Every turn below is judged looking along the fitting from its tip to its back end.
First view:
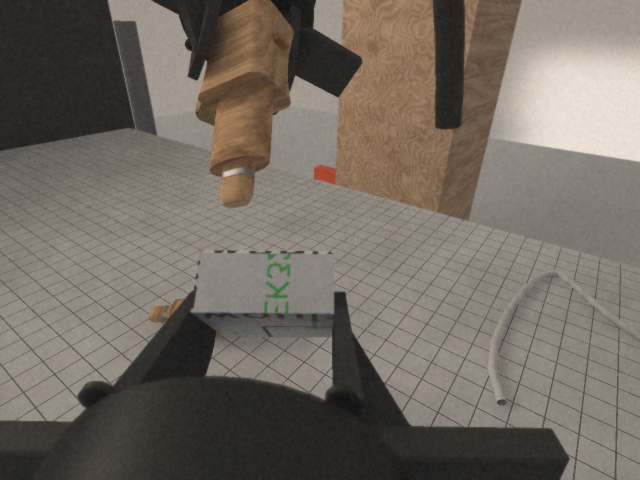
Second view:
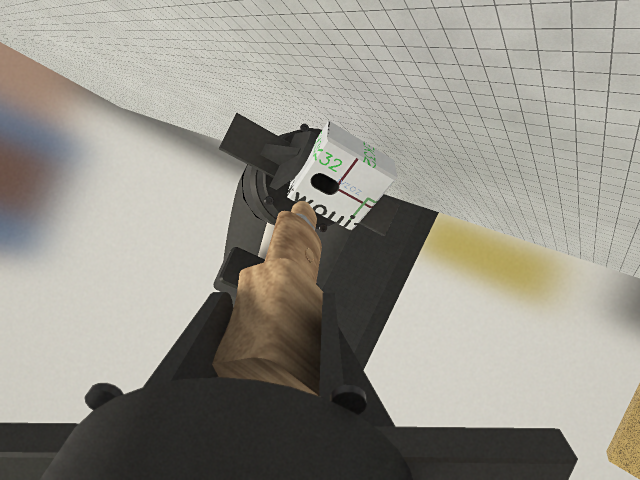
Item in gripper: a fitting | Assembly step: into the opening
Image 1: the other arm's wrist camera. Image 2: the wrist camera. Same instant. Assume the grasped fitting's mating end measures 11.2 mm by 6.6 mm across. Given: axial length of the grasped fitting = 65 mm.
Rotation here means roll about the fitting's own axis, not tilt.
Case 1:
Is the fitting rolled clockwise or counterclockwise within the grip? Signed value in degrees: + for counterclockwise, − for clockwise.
-29
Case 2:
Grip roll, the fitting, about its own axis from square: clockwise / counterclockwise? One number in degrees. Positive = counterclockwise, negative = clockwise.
-29
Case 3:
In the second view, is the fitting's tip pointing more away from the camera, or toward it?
away
